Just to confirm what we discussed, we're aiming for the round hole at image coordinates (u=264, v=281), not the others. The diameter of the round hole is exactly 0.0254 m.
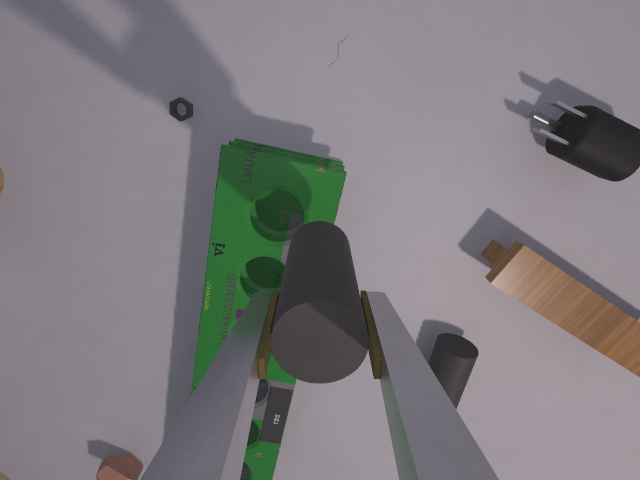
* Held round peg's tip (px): [319, 249]
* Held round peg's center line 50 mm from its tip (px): [319, 316]
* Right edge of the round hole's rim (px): [290, 285]
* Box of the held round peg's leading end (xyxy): [289, 221, 349, 277]
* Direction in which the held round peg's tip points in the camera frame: [0.00, -0.36, 0.93]
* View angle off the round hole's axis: 28°
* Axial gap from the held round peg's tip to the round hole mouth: 27.8 mm
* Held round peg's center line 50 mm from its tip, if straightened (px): [319, 316]
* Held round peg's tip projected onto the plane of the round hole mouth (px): [319, 227]
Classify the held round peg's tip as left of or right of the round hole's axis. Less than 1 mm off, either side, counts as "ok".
Right
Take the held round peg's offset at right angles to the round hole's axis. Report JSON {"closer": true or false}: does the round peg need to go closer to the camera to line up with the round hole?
{"closer": false}
